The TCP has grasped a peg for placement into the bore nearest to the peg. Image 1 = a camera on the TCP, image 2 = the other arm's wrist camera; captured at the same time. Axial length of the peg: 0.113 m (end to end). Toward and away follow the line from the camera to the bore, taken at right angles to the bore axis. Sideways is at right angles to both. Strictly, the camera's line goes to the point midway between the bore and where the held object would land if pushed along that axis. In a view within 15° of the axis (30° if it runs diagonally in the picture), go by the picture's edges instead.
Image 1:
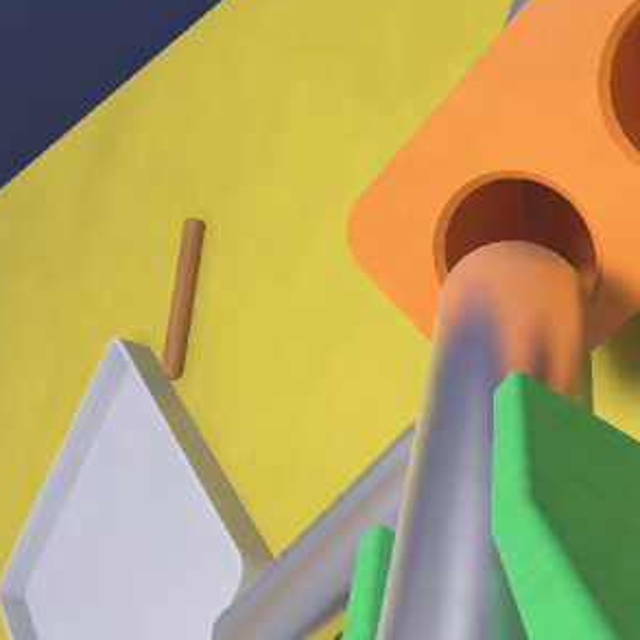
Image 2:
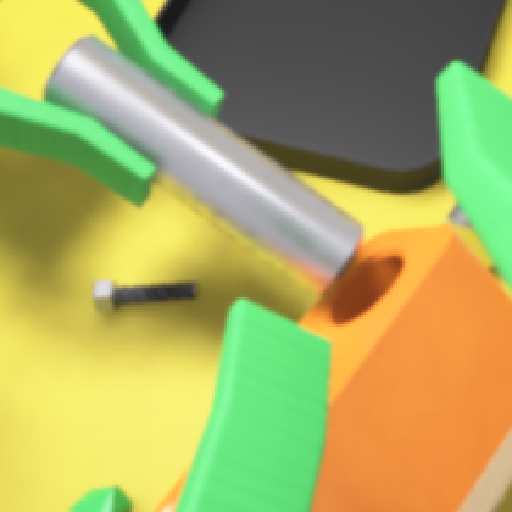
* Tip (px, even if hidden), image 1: (514, 307)
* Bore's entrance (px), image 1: (516, 261)
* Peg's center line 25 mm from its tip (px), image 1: (509, 372)
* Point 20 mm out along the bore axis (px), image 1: (482, 294)
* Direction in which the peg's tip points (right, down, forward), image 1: [0.03, -0.60, 0.80]
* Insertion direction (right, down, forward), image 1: [0.30, -0.48, 0.82]
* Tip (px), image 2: (344, 263)
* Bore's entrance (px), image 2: (363, 286)
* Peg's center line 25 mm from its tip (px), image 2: (282, 220)
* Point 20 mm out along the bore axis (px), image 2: (323, 244)
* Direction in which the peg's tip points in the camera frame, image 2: [0.80, 0.57, 0.18]
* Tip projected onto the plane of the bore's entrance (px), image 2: (359, 279)
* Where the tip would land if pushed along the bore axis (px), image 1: (526, 293)
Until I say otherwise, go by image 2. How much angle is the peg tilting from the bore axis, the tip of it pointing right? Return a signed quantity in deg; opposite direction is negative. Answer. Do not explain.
+11.9
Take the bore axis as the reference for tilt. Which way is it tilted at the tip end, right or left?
right
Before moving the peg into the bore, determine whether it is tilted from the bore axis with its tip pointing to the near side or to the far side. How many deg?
12.5° to the near side
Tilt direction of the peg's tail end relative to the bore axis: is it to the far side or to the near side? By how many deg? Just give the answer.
12.5° to the far side
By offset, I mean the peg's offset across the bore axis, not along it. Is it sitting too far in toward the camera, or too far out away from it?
Too far out away from it
